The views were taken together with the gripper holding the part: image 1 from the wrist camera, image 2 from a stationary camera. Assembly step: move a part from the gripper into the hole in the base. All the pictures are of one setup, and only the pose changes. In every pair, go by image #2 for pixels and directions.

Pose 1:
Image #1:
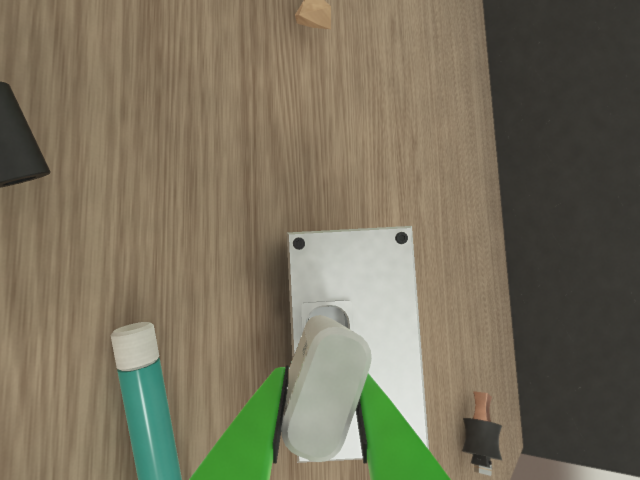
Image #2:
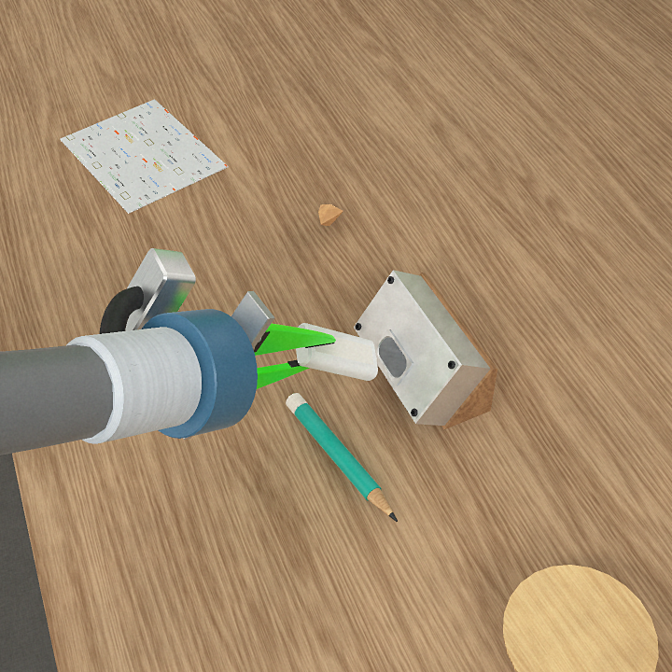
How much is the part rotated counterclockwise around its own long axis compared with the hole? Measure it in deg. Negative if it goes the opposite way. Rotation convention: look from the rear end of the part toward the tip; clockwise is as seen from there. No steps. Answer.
-24
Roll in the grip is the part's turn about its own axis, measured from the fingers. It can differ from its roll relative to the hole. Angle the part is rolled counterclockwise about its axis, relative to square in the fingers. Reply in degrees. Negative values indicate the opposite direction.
-21
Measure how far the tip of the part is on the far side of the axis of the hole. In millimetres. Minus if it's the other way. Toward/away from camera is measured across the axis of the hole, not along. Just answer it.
4
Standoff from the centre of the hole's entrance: 17 mm

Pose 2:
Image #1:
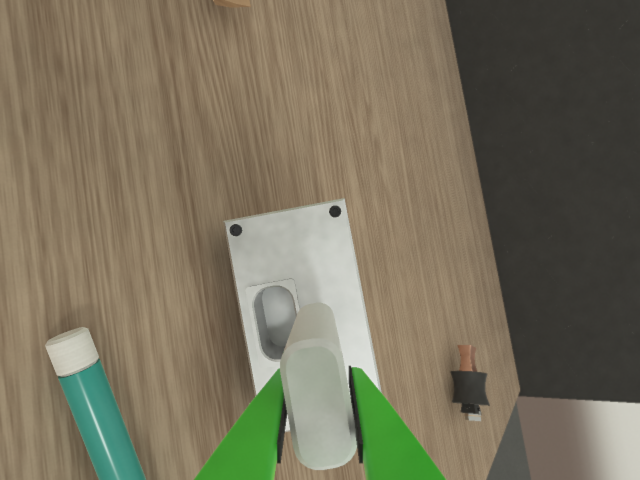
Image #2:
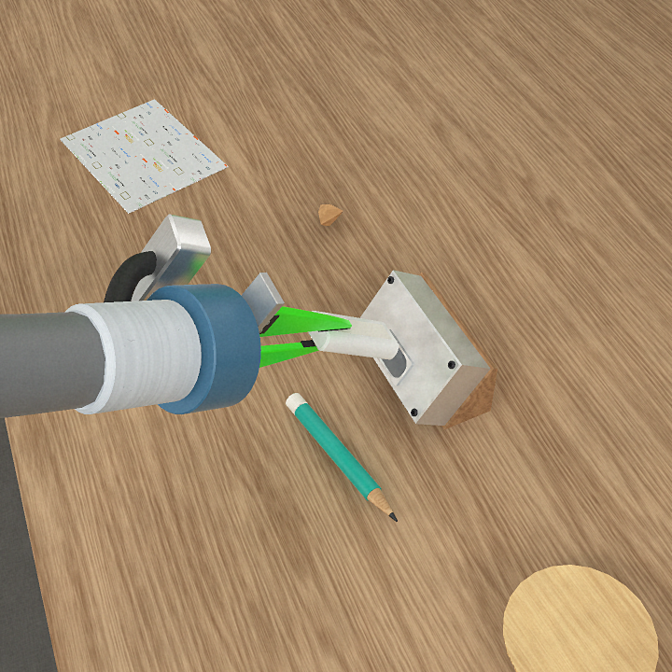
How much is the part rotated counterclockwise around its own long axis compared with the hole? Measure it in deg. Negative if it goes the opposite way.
-1
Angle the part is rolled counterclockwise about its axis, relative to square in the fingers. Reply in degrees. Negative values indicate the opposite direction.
10
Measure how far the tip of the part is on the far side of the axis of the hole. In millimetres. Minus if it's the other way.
-16
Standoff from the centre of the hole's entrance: 22 mm

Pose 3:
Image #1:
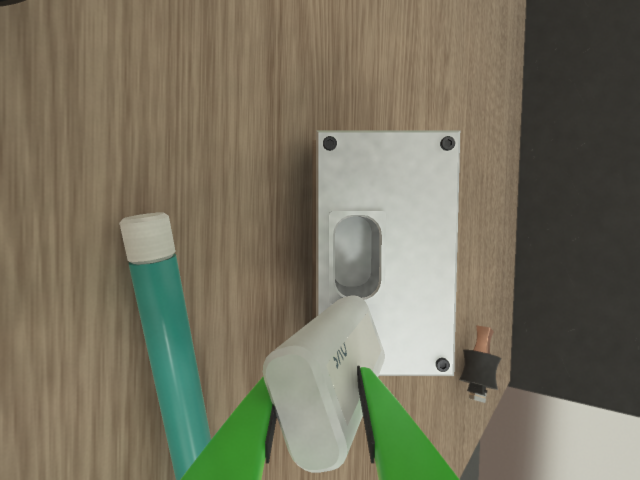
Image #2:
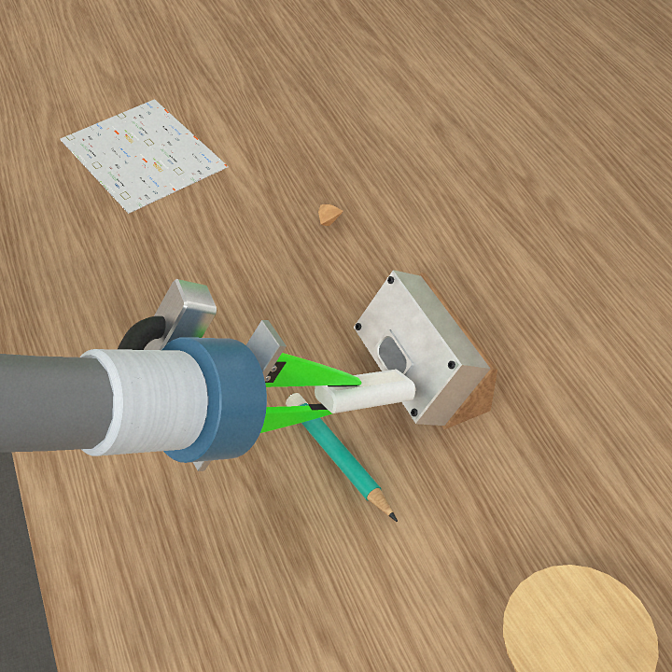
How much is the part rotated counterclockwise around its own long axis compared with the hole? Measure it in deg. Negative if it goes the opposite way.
21
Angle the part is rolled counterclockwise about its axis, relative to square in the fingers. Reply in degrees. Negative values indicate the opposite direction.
20
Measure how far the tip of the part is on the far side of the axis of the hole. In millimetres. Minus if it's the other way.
-22
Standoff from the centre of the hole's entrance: 5 mm

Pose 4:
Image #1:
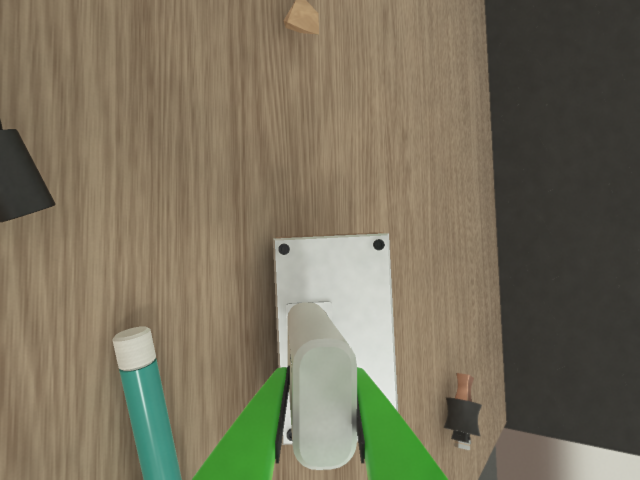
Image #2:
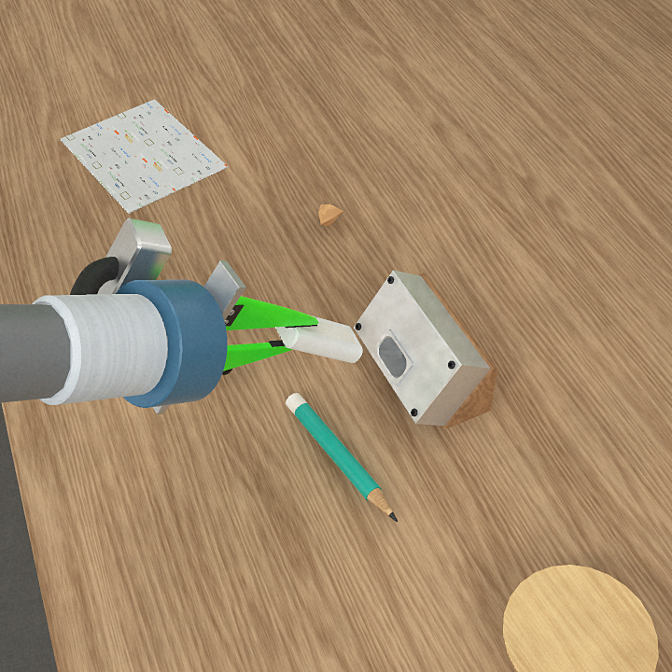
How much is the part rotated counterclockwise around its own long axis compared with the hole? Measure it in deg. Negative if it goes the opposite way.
-3
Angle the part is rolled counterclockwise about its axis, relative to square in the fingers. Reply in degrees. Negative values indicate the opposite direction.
0
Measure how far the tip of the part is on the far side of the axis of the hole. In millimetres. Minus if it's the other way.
7
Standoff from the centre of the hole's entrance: 34 mm

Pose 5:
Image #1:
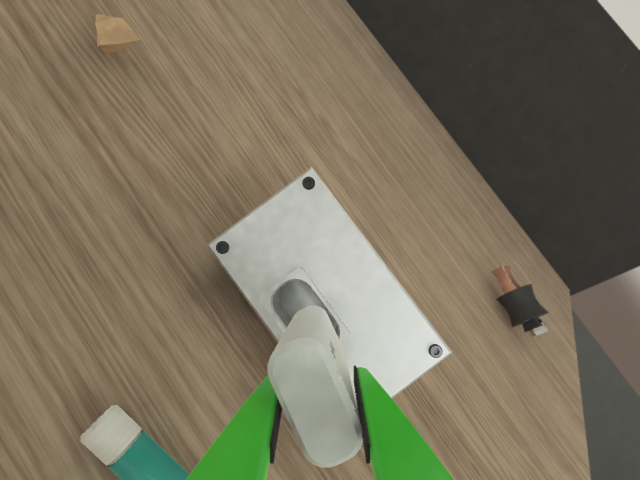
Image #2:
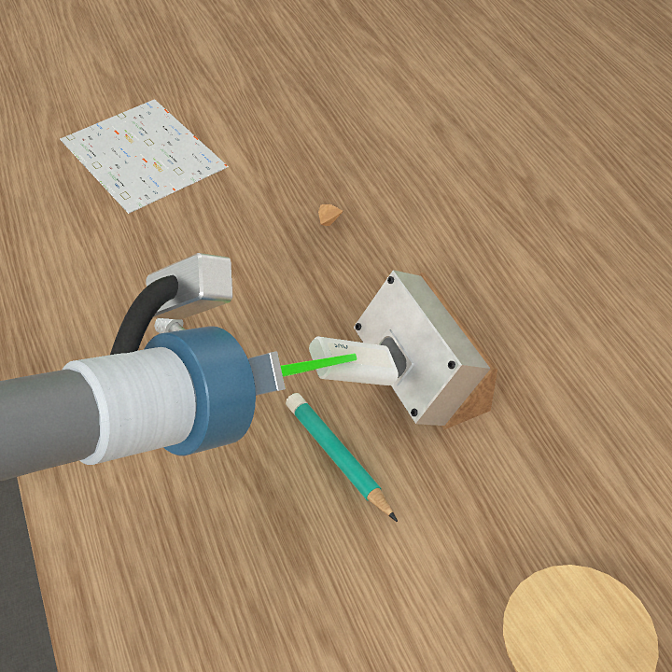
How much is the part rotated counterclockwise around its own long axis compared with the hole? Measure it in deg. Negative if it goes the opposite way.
-12
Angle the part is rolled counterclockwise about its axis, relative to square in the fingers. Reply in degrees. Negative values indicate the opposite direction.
25
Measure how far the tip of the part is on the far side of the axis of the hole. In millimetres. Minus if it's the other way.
-8
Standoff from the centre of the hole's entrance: 10 mm

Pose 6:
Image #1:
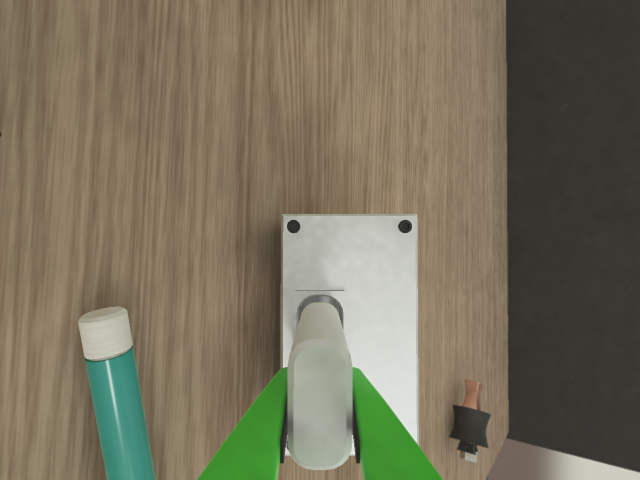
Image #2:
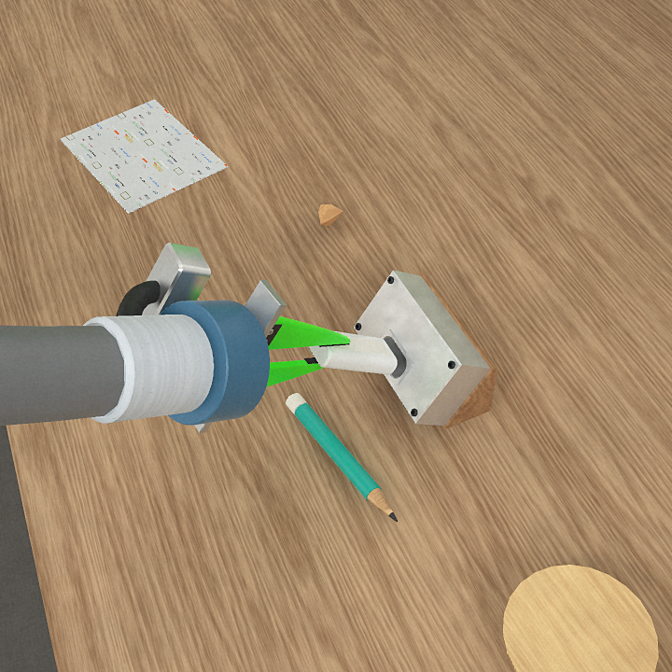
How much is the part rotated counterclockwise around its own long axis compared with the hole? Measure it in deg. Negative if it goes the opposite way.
0
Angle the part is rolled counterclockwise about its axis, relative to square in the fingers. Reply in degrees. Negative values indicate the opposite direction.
0
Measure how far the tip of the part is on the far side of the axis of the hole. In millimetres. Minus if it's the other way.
0
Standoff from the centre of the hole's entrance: 6 mm
